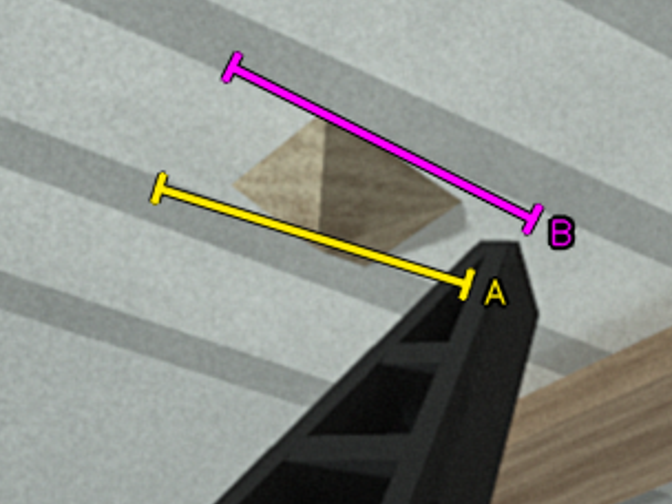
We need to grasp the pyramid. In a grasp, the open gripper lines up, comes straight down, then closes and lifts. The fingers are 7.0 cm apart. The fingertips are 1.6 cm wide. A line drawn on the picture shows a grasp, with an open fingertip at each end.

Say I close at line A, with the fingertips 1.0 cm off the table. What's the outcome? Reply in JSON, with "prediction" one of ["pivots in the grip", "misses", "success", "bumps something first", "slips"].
{"prediction": "slips"}
